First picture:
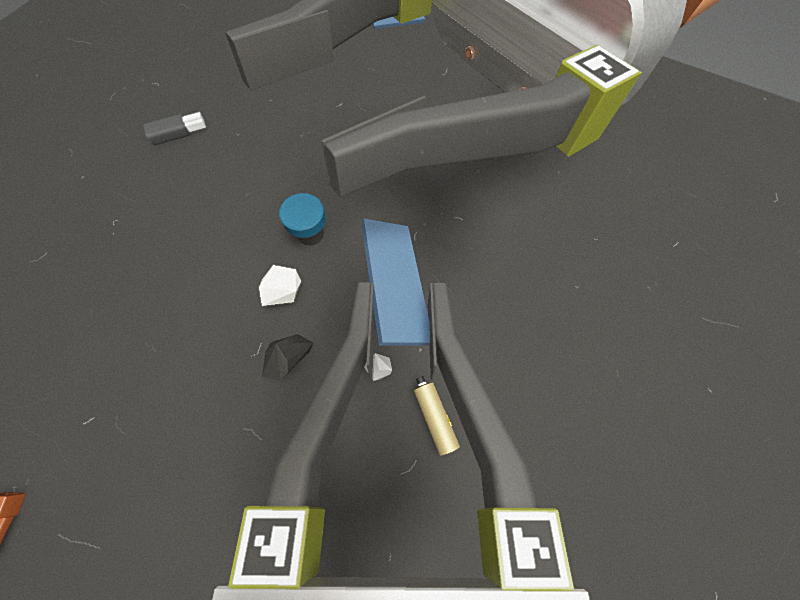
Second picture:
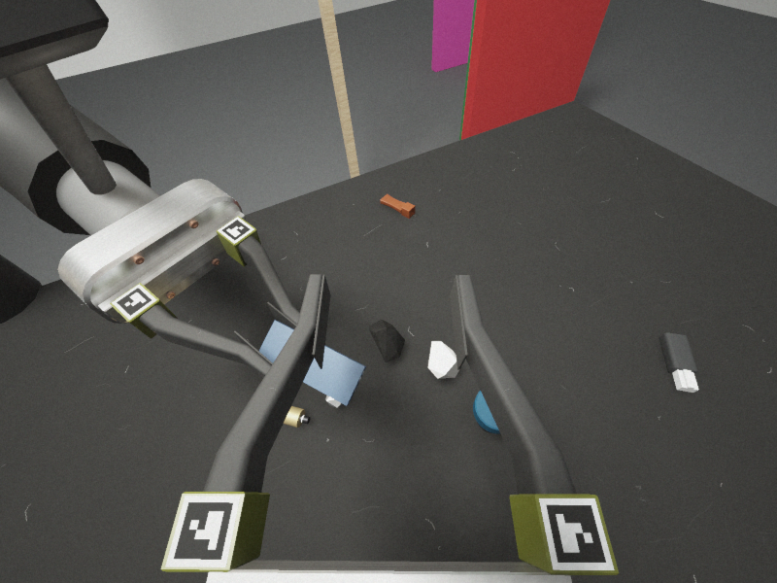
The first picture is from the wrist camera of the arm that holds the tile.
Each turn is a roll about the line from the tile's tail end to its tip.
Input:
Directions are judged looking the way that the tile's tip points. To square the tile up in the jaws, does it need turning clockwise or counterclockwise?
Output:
Counterclockwise
